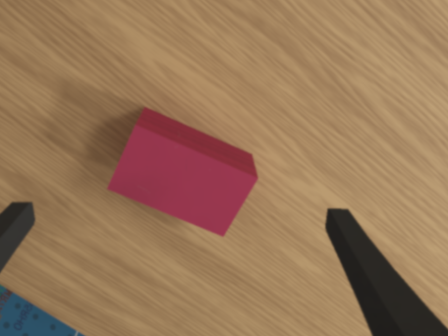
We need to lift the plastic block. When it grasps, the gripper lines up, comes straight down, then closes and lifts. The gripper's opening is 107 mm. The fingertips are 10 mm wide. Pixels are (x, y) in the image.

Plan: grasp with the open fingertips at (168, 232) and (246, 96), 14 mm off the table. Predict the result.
It's held firmly, and lifts cleanly.
